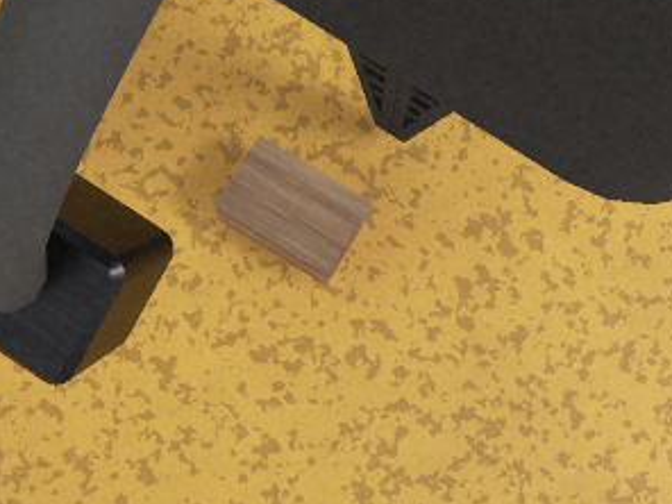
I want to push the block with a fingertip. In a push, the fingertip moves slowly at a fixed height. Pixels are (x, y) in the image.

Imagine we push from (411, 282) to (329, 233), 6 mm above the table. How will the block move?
It slides along with almost no turn.

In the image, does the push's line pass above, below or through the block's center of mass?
Through it

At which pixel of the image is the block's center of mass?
(293, 211)

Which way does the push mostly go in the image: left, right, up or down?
left
